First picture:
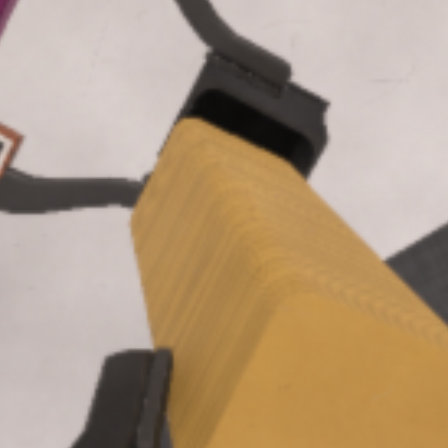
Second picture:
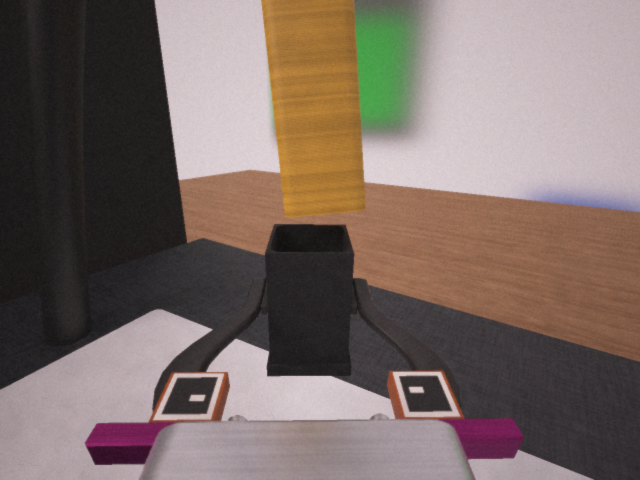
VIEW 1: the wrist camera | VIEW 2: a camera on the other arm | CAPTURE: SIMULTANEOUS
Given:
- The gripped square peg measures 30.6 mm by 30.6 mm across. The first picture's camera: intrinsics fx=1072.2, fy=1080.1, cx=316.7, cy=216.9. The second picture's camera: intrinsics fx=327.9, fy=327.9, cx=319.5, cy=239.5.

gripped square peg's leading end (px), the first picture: (212, 200)
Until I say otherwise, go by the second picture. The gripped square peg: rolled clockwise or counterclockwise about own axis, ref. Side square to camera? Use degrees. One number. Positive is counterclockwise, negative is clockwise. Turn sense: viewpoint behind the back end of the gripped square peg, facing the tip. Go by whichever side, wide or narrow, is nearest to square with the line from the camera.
2
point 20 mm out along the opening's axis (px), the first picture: (228, 188)
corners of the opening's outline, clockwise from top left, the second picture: (276, 224), (342, 225), (350, 252), (268, 251)
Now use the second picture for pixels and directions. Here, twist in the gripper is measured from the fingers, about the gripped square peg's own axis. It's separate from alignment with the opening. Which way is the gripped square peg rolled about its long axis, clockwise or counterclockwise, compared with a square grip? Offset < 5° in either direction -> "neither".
clockwise
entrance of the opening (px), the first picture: (233, 169)
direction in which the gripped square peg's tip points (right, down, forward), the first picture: [-0.21, -0.24, 0.95]
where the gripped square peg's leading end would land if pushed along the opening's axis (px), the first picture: (216, 187)
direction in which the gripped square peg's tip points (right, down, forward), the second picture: [0.09, 0.97, 0.21]
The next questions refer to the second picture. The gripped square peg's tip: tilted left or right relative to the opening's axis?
right
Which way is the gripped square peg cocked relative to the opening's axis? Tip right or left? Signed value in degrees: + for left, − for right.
-6
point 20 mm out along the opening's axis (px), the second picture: (310, 191)
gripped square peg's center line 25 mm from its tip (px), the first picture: (227, 227)
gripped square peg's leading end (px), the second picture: (324, 209)
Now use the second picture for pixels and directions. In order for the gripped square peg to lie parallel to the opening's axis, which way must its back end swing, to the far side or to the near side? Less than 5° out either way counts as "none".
near side
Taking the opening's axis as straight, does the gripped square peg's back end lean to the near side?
no
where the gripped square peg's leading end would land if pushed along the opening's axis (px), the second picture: (323, 238)
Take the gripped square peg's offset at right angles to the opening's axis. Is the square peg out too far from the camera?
No
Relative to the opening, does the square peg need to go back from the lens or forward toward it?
Back from the lens, 1 mm.
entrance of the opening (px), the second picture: (309, 237)
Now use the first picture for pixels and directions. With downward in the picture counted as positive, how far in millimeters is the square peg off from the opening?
+4 mm
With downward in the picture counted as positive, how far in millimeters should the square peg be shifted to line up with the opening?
-4 mm
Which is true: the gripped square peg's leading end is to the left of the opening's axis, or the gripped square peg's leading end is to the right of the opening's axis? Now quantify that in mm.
4 mm left
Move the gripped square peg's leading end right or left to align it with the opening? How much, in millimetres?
4 mm right
